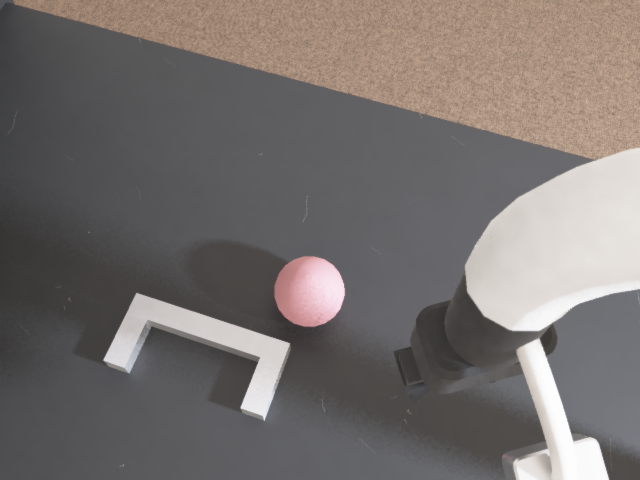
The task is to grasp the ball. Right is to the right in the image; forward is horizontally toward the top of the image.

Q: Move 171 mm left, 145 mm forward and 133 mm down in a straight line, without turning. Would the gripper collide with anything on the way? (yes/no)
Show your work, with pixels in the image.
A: Path of the gripper's tip: (451, 386) to (253, 282)
Height above the table: 147 mm to 13 mm
After 178 mm, a finger hits the ball at (333, 296).
Answer: yes
